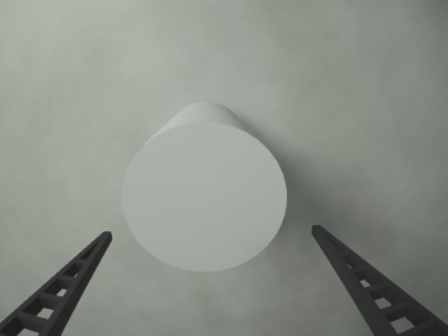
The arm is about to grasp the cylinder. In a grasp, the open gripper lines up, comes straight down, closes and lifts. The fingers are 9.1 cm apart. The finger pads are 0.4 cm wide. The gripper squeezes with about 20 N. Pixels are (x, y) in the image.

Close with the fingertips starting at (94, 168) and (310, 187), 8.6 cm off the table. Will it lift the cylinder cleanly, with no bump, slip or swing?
Yes
